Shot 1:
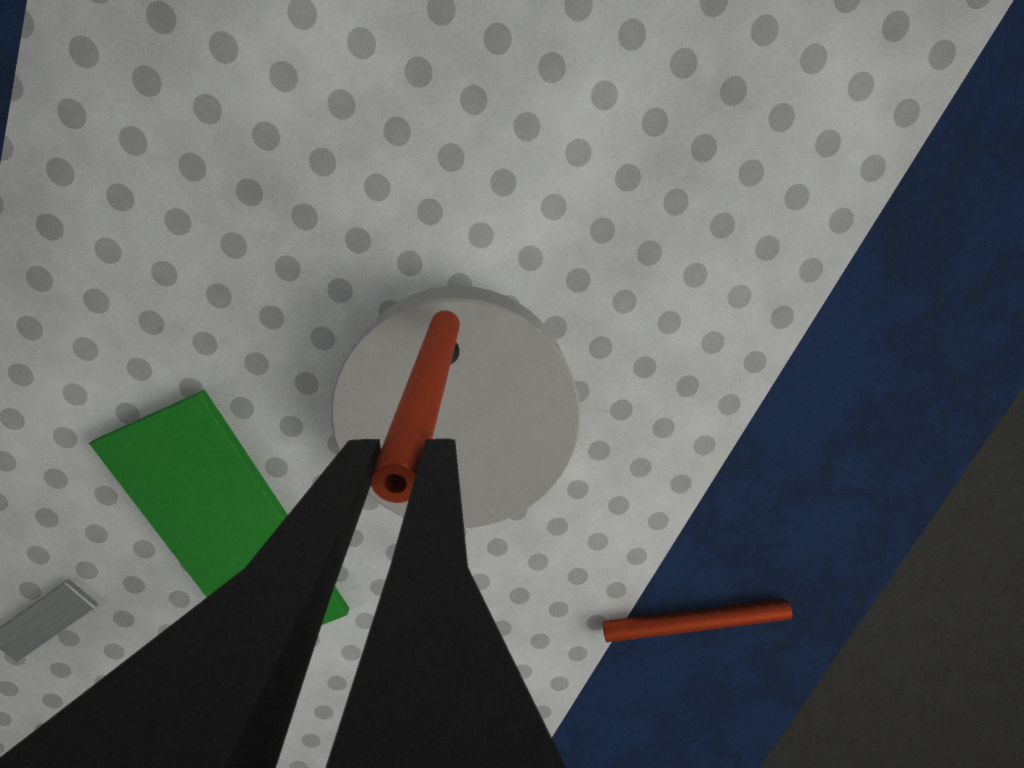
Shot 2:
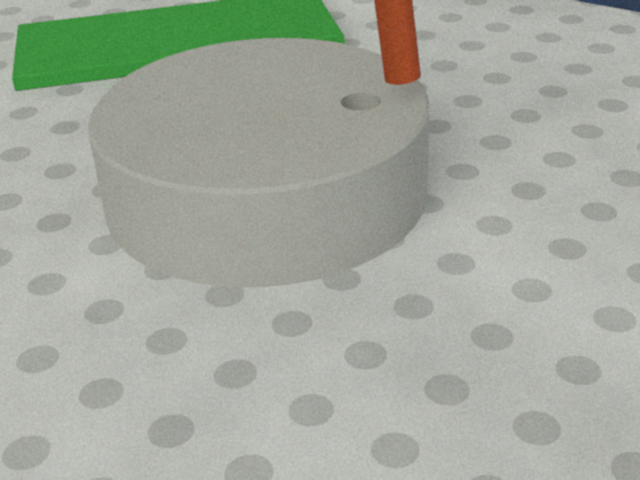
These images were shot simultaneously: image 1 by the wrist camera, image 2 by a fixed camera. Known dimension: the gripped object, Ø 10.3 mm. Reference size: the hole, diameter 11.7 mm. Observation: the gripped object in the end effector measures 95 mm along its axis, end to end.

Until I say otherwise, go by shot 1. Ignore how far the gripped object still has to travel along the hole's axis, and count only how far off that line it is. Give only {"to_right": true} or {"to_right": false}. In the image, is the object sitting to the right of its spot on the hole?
{"to_right": true}
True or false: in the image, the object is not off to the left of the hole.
True
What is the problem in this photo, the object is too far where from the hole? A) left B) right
B
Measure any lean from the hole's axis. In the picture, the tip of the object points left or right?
right
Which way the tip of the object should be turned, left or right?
It should be turned to the left.
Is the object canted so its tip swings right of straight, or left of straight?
Right
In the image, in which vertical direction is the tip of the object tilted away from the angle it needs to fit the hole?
Up
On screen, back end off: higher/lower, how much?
Lower, 7°
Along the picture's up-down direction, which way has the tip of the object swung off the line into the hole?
Upward
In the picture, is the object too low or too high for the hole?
It's too high in the picture.
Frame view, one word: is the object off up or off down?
up
